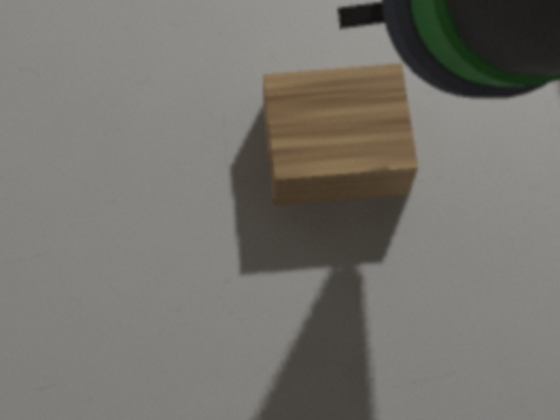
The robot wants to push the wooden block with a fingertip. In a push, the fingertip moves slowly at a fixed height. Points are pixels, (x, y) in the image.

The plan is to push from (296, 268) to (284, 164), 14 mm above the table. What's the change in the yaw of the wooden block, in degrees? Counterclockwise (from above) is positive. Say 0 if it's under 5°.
-18
